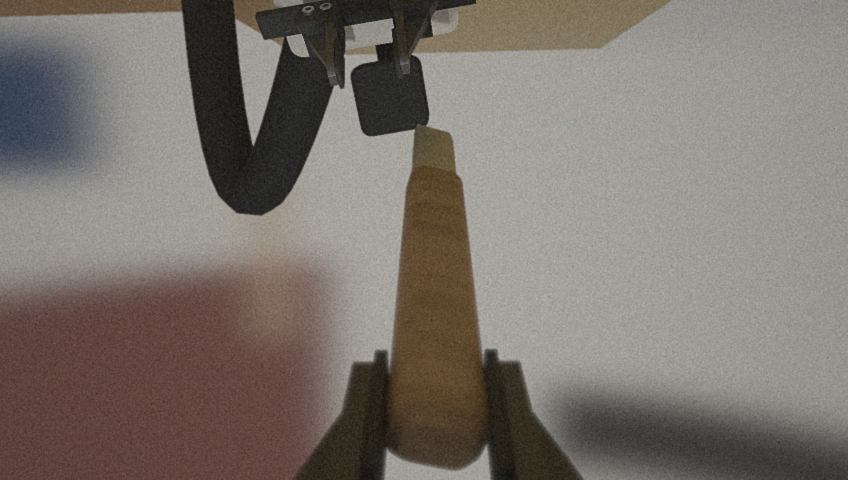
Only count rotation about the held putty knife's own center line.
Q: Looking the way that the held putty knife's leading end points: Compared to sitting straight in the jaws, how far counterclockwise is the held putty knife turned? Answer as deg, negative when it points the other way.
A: -16.9
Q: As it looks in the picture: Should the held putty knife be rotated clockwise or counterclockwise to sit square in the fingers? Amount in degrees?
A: 16.9° counterclockwise
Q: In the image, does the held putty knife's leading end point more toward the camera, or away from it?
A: away
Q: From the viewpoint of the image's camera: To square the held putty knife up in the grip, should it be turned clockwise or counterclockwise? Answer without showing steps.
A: counterclockwise
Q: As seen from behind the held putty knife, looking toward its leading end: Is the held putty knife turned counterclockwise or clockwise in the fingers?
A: clockwise
